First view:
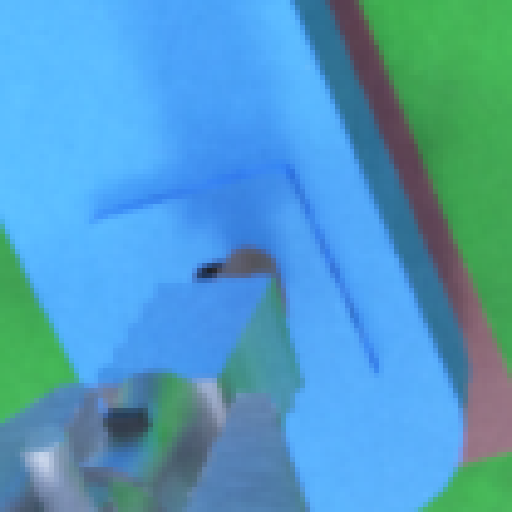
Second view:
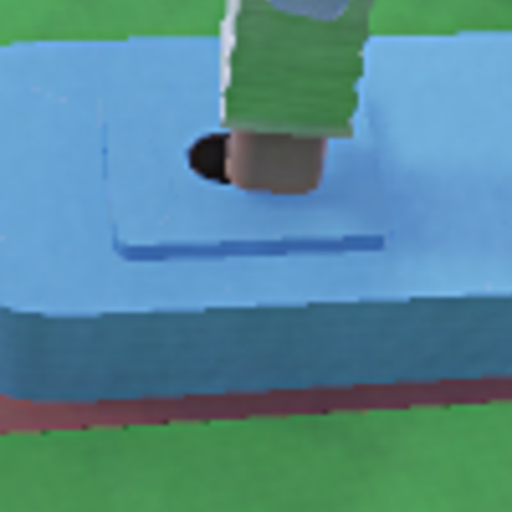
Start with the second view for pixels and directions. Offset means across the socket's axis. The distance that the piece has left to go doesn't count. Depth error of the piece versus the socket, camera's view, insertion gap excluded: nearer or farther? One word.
nearer
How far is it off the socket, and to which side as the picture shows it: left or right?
3 mm to the right
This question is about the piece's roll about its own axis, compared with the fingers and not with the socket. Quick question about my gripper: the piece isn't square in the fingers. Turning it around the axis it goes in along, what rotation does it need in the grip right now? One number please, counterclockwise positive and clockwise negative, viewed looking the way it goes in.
-10.9°
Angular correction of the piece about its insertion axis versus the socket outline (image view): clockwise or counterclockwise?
counterclockwise
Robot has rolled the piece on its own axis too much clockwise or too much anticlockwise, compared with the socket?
clockwise
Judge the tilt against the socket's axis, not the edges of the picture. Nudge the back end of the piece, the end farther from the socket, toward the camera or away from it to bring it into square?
Toward the camera
